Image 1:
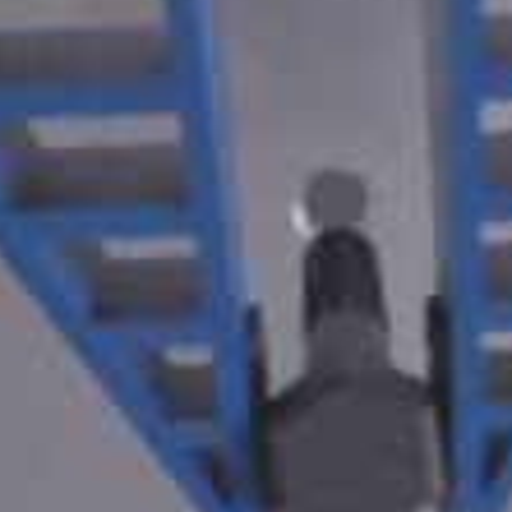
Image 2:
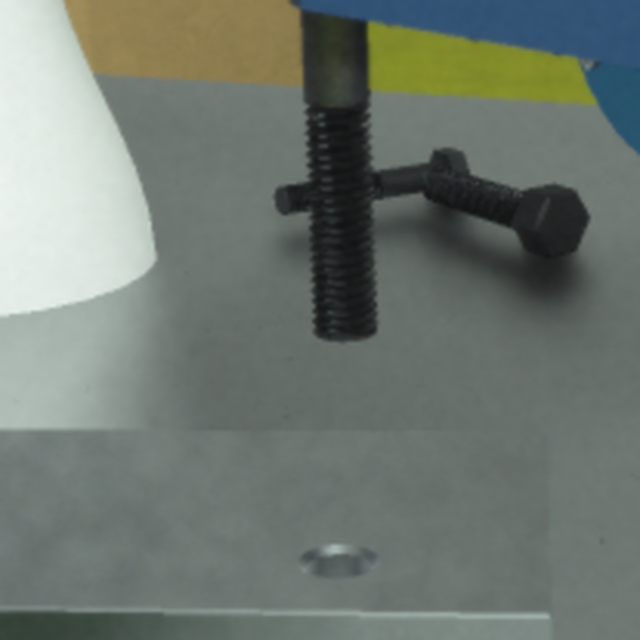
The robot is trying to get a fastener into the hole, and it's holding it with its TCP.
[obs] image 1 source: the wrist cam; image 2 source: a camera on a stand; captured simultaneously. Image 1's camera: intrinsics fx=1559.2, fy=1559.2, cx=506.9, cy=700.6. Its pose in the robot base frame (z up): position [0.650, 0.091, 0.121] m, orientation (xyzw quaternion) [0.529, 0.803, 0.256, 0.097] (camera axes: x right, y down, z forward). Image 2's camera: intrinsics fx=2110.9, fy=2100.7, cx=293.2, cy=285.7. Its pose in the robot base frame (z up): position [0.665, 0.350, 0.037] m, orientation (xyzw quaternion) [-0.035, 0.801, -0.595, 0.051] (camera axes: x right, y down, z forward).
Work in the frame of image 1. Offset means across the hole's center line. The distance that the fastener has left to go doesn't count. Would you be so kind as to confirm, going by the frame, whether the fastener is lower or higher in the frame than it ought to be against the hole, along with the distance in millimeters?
Higher, 1.9 mm
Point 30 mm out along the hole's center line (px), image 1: (342, 282)
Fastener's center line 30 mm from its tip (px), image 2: (336, 87)
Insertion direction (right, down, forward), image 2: [0.04, 0.96, 0.29]
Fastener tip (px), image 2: (345, 333)
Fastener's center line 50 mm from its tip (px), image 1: (353, 445)
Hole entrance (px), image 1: (335, 211)
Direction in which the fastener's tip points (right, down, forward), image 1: [-0.11, -0.52, 0.85]
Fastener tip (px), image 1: (340, 262)
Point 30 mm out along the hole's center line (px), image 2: (330, 331)
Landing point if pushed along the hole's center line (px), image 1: (334, 194)
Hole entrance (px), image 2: (338, 561)
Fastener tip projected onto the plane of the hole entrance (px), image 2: (353, 558)
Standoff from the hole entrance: 29.5 mm
